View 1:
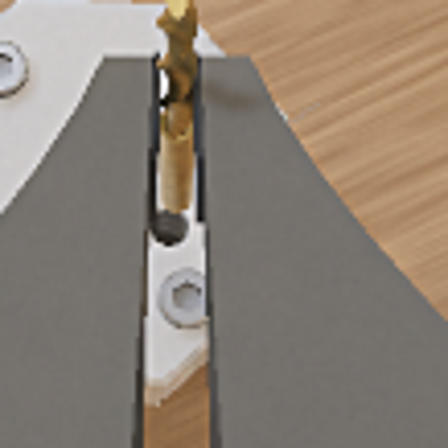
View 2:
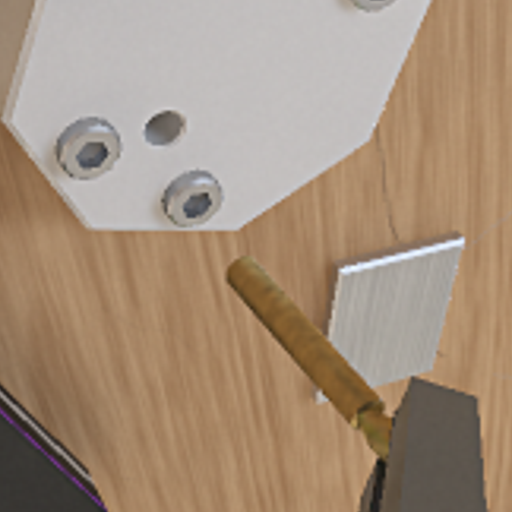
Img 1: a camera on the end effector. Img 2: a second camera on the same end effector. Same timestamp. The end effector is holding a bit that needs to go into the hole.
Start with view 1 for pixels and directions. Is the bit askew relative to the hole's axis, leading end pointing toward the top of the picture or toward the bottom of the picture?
down

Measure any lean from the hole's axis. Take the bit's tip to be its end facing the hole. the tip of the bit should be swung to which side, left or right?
left

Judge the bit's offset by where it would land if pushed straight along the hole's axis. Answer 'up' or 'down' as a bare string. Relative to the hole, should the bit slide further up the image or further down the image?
up

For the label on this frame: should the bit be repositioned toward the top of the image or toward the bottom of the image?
Top
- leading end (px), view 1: (176, 198)
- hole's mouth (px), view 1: (169, 227)
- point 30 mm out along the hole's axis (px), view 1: (186, 159)
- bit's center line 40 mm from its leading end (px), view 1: (176, 44)
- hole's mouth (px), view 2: (164, 130)
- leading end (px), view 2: (239, 269)
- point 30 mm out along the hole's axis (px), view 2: (286, 308)
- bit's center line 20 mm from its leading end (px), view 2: (357, 402)
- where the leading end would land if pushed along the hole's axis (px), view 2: (143, 124)
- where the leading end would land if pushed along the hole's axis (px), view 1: (164, 249)
